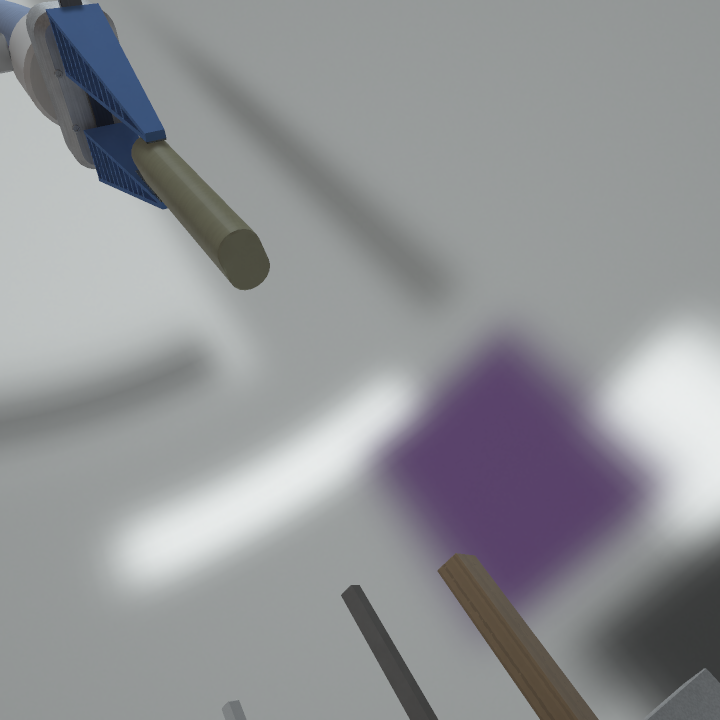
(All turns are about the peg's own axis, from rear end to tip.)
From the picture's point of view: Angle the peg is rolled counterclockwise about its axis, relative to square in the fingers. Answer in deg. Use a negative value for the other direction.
16.1

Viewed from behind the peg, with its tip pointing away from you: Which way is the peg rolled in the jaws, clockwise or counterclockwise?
clockwise
